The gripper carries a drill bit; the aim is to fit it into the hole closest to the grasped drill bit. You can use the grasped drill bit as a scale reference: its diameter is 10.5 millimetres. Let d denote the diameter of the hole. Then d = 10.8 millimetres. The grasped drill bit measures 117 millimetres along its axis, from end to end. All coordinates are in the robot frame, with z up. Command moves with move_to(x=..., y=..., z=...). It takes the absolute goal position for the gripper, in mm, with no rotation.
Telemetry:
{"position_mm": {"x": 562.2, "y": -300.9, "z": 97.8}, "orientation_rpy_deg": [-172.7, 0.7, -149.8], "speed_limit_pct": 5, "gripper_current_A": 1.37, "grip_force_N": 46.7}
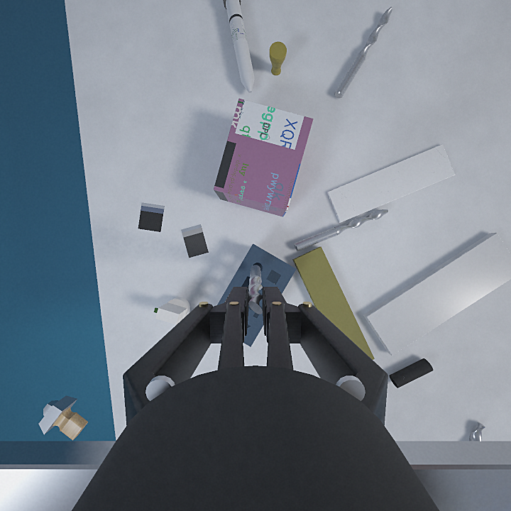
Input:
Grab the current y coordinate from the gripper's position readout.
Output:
-300.9
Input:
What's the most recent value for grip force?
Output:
46.7 N
